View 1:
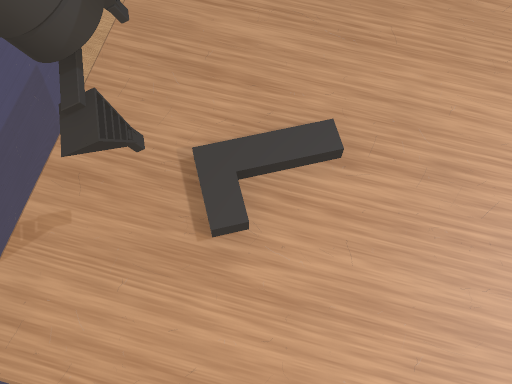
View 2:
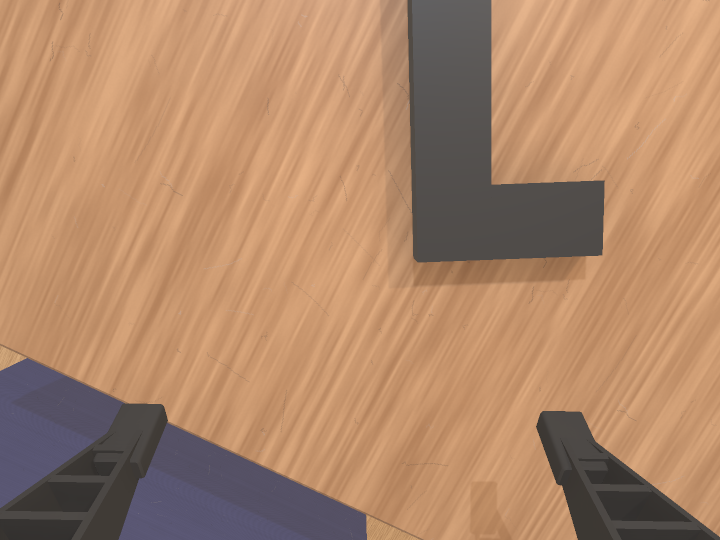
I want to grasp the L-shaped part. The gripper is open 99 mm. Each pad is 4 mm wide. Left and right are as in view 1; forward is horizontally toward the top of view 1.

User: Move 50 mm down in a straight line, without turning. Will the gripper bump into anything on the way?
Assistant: No
